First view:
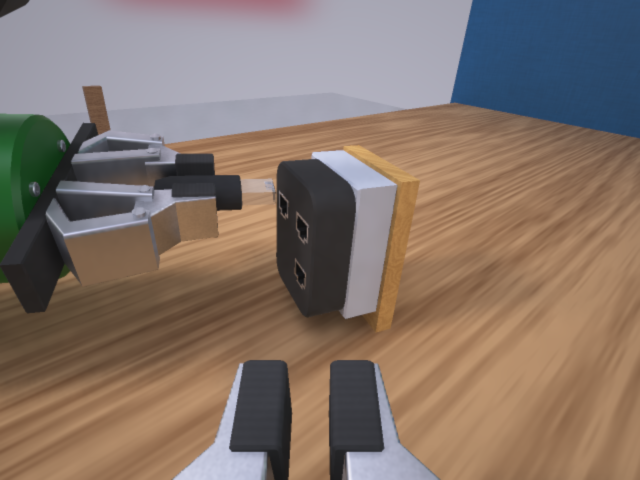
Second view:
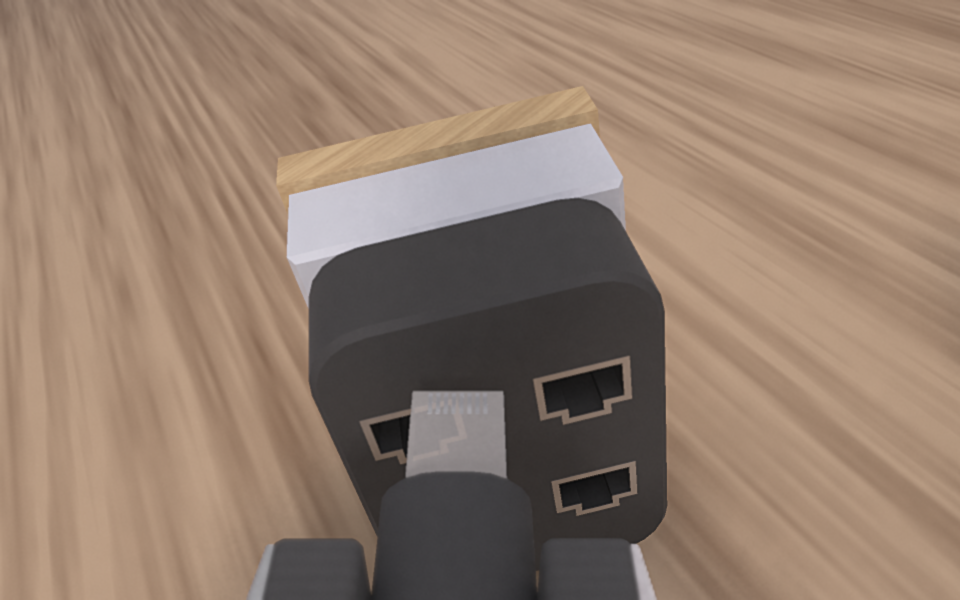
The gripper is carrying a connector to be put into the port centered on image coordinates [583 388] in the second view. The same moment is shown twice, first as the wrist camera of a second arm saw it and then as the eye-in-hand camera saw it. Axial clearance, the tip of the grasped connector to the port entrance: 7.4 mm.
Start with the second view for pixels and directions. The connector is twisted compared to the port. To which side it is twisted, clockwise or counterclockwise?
Clockwise
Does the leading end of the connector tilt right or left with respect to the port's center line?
Right
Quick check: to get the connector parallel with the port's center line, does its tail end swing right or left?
Right
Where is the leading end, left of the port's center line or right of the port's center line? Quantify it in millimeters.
18 mm left
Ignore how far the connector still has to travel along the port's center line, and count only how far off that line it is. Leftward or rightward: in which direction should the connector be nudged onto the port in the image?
Rightward
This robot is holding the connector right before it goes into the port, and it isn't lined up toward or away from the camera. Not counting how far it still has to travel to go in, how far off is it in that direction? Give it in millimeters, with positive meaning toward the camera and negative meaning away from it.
+12 mm
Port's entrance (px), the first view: [302, 227]
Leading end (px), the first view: [273, 191]
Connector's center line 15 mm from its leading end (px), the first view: [240, 192]
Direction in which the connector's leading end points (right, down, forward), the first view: [0.97, -0.06, 0.25]
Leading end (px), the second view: [458, 407]
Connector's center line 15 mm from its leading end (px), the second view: [456, 504]
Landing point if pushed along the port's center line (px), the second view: [450, 368]
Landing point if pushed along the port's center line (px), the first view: [288, 189]
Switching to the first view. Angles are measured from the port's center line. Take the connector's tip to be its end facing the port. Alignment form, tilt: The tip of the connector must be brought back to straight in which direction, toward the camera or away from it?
The tip must be brought back 8° away from the camera.
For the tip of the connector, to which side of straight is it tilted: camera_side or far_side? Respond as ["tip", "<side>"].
["tip", "camera_side"]
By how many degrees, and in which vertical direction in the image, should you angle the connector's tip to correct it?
5° up
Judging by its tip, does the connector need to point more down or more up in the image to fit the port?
up
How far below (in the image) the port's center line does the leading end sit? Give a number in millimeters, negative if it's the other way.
-18
